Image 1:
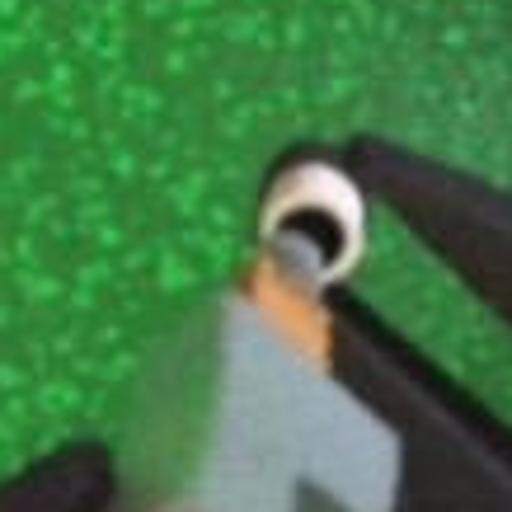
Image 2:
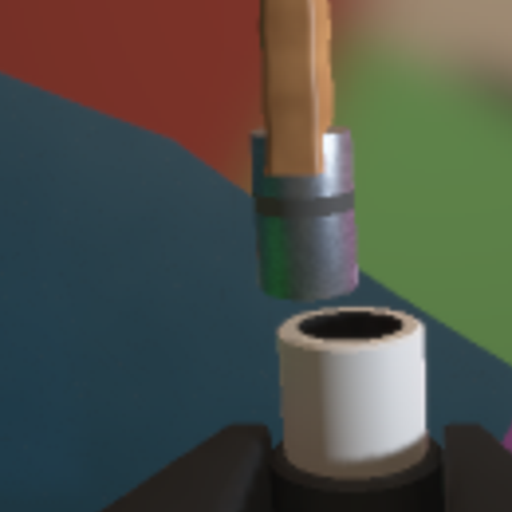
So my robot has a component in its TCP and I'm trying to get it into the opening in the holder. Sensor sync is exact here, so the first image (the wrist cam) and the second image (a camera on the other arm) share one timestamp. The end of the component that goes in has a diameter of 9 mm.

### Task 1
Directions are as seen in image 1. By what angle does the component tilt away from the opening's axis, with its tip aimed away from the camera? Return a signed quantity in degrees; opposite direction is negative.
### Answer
-2
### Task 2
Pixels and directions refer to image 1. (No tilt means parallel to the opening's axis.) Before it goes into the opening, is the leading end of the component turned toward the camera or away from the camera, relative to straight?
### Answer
toward
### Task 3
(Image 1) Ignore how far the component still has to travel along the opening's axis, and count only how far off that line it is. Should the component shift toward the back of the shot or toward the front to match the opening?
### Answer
Toward the front
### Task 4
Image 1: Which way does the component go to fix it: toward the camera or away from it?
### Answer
Toward the camera, 2 mm.
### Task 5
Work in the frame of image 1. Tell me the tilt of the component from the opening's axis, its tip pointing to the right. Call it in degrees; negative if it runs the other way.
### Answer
-1
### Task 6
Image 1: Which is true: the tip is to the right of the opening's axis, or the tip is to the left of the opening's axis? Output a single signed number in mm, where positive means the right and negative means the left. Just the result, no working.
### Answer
-3
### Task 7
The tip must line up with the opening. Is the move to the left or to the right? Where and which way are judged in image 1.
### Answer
Right
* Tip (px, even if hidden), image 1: (284, 262)
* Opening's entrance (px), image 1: (309, 239)
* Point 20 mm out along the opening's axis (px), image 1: (303, 295)
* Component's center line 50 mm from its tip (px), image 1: (262, 470)
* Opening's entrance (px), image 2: (350, 325)
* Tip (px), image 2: (308, 287)
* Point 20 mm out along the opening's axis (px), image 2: (343, 108)
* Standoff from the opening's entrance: 4 mm
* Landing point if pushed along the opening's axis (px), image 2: (310, 323)
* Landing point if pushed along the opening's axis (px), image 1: (285, 253)
